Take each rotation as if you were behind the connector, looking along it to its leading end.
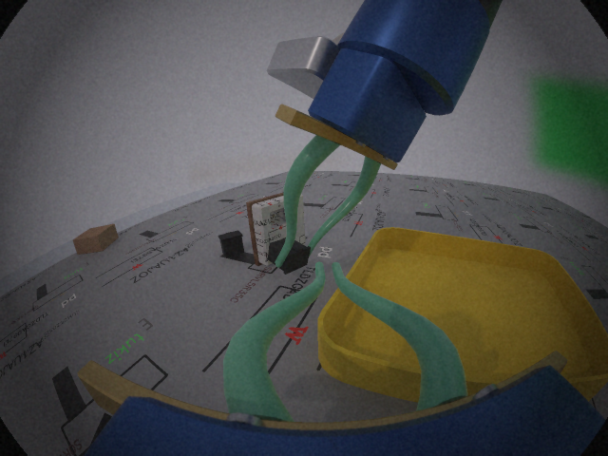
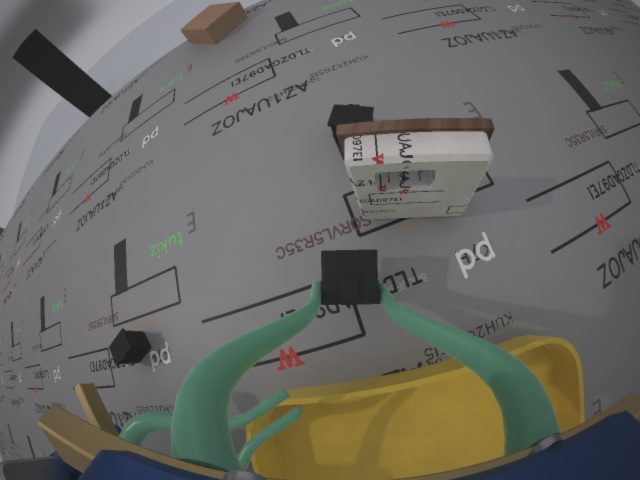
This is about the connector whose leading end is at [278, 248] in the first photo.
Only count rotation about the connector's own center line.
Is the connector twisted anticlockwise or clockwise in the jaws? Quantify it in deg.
Anticlockwise, 7 degrees
